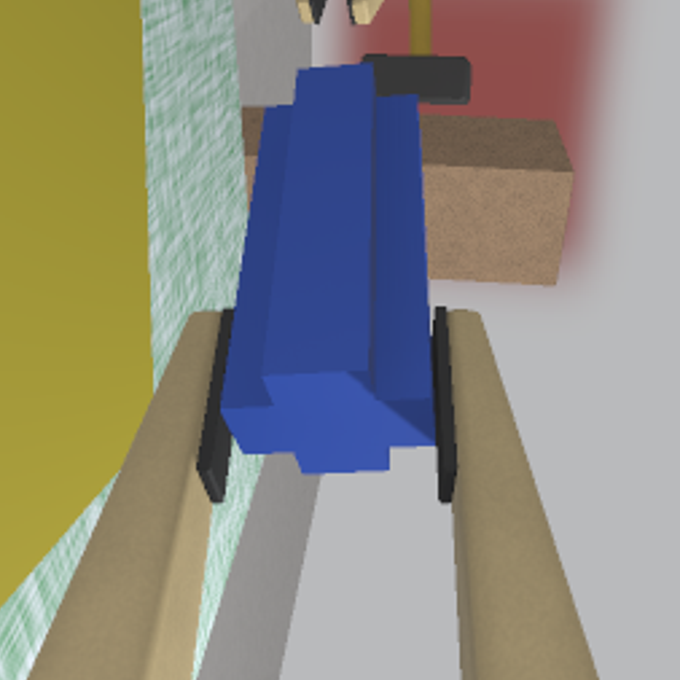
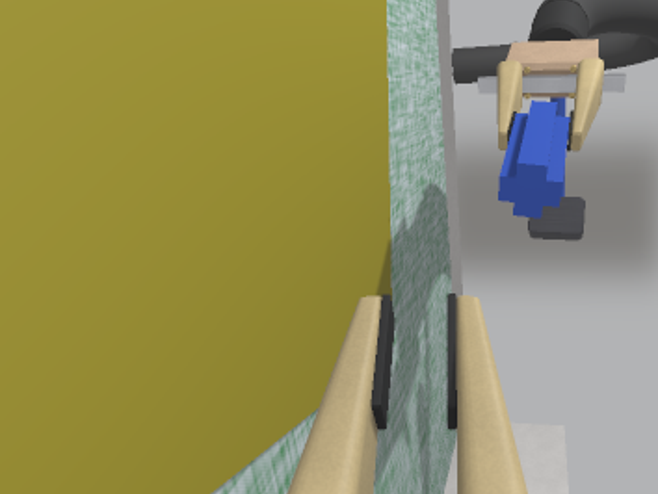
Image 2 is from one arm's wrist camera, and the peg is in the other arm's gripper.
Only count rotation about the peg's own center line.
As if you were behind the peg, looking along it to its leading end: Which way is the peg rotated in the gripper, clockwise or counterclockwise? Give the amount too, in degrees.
5 degrees counterclockwise
